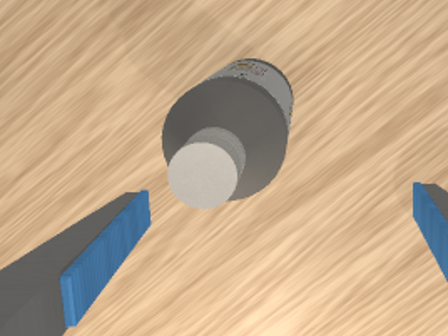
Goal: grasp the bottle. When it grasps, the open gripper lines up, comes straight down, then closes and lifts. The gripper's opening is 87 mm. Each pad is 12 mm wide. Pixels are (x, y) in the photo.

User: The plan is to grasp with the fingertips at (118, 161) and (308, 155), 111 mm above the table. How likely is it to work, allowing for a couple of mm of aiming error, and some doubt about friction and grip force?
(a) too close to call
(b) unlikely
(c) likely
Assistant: c
